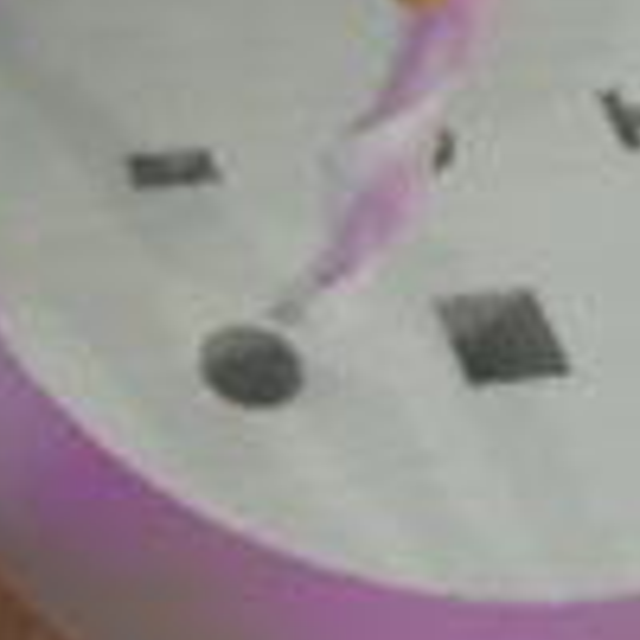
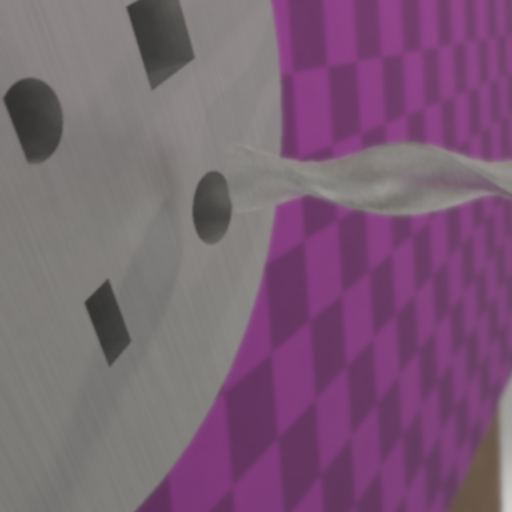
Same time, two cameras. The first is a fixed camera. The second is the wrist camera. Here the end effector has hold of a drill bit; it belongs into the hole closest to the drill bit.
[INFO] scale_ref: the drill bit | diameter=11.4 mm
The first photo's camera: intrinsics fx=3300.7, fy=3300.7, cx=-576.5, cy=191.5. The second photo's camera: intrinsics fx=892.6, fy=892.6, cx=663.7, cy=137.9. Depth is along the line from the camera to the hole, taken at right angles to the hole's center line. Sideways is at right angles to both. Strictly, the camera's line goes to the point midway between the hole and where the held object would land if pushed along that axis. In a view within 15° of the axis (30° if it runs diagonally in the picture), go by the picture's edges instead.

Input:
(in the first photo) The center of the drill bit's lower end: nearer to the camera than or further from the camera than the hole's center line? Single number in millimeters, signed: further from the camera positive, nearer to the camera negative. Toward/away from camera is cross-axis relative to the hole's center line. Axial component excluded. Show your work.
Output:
The first photo: leading end at (315, 311), hole at (251, 366)
The second photo: leading end at (235, 178), hole at (213, 207)
Let g be the gap along the axis, d the offset away from the first photo's camera, and s the offset to the right in the first photo
s ≈ 4.2 mm
In the first photo it looks 8.1 mm out along the axis: 0.63 g + 0.77 d - 0.01 s = 8.1
In the second photo it looks 2.9 mm out along the axis: 0.88 g - 0.48 d + 0.03 s = 2.9
Solving: g = 6.2 mm, d = 5.5 mm
=> 5.5
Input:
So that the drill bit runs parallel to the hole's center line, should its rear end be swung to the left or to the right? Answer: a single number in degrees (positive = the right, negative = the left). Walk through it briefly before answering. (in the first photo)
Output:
Leading end at (315, 311)
30 mm back along its center line: (384, 137)
If it were straight, that would be at (386, 135)
The difference has a component of 0.3 px to the left
At about 10.07 px/mm, that's 0.3 / 10.07 = 0.0 mm
Its rear end leans asin(0.0 / 30) = 0° that way
=> 0
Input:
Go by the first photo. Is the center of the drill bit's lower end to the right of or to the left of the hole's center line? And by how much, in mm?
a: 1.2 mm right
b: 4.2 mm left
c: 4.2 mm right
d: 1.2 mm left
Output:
c
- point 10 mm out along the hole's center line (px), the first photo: (272, 312)
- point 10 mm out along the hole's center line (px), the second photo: (274, 207)
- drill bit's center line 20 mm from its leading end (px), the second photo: (364, 178)
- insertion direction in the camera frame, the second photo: [-1.00, 0.00, 0.03]
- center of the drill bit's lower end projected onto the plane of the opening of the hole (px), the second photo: (196, 178)
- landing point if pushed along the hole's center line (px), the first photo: (301, 345)
